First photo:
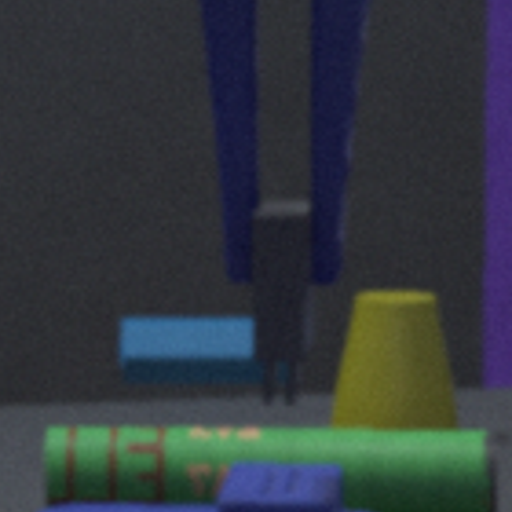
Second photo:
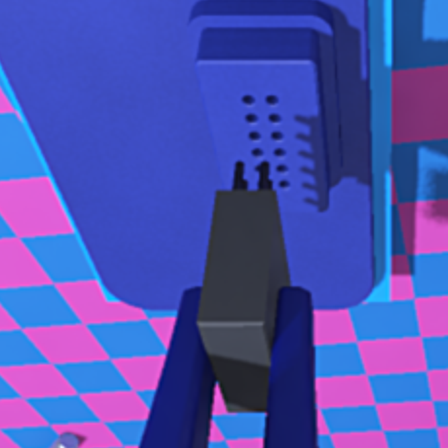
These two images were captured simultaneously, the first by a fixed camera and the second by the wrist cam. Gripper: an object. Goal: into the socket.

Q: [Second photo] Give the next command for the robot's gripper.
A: It's lined up and straight, so push it straight in.
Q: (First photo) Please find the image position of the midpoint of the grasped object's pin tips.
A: [282, 395]
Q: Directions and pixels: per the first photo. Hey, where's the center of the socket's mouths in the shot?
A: [281, 481]
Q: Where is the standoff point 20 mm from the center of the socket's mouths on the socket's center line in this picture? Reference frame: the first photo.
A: [282, 351]
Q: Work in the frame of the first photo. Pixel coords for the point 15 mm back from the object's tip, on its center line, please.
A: [283, 298]
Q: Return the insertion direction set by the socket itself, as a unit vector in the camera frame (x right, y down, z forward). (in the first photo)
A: [0.00, 1.00, 0.06]
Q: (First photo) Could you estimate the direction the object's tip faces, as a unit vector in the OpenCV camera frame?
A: [-0.01, 1.00, 0.06]
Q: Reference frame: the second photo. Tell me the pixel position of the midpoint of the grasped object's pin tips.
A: [260, 207]
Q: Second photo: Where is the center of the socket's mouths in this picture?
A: [267, 145]
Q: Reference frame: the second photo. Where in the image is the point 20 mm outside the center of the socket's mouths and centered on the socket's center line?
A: [256, 243]
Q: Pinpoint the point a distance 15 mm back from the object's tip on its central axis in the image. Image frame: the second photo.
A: [252, 288]
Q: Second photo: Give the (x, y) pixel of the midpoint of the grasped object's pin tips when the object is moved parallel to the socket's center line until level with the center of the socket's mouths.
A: [267, 144]
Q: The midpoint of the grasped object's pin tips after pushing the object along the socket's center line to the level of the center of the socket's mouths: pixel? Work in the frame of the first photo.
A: [281, 481]
